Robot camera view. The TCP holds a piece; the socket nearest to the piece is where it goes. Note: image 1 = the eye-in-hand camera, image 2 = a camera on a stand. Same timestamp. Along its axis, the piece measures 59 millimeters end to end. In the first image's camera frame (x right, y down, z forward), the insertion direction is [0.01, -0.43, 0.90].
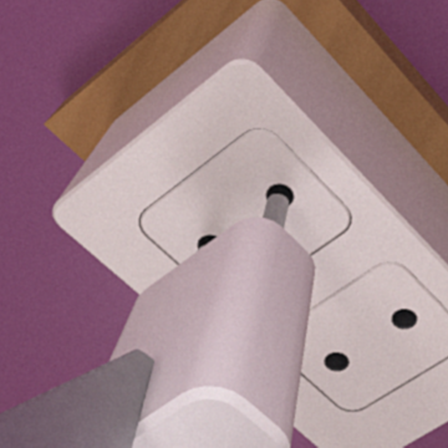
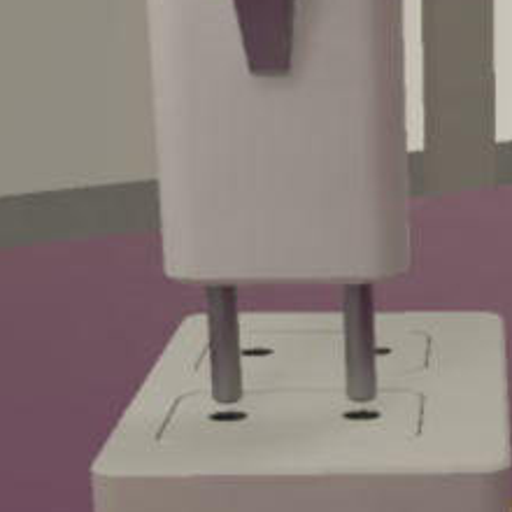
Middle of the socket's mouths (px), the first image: (244, 221)
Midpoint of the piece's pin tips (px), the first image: (242, 228)
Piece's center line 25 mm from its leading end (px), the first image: (217, 311)
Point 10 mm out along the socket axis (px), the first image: (236, 250)
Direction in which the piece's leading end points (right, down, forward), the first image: [0.01, -0.43, 0.90]
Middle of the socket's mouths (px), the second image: (295, 415)
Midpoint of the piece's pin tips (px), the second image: (294, 399)
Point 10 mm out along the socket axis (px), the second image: (292, 347)
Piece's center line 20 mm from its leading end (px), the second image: (288, 260)
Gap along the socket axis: 2.3 mm
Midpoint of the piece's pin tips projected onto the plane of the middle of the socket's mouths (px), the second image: (295, 415)
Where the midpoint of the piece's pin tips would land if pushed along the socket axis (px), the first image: (244, 221)

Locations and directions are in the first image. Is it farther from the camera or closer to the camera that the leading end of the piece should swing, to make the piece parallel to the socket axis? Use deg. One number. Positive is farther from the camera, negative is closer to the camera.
0

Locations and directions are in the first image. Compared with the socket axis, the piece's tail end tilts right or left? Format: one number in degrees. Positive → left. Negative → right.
0

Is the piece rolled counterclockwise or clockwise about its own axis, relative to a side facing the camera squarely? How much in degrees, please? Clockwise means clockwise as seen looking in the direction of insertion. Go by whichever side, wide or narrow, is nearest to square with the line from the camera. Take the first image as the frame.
33° clockwise
